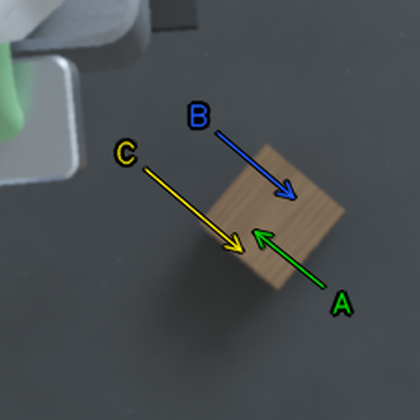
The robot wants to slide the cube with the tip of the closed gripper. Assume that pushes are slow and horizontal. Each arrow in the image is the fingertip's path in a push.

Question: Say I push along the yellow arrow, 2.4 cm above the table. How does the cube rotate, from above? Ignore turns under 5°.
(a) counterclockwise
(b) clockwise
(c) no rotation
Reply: a
